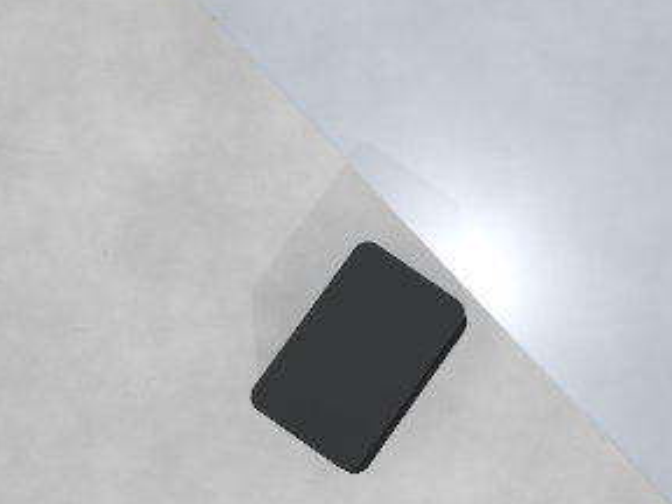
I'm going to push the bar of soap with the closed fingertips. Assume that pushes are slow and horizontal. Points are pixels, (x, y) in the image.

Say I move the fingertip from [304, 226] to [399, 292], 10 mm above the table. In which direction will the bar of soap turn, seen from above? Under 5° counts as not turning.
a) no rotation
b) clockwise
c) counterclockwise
b
